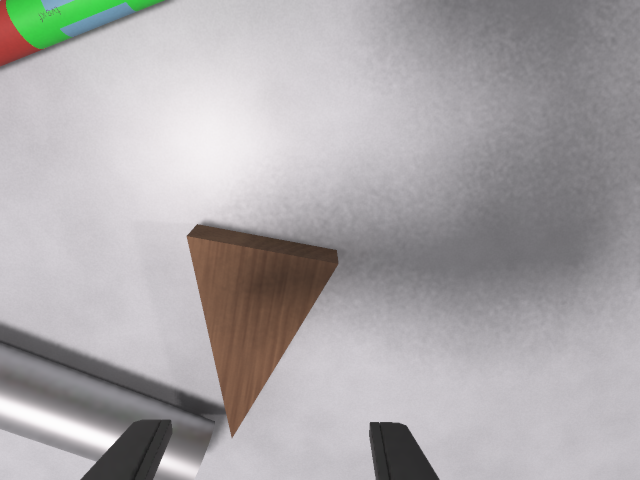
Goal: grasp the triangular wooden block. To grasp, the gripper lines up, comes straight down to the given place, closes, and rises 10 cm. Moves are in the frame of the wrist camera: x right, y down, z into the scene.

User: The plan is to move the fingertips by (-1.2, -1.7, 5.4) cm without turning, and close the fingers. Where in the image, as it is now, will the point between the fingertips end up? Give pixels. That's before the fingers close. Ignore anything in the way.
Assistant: (255, 319)

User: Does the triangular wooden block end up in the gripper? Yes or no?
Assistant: No
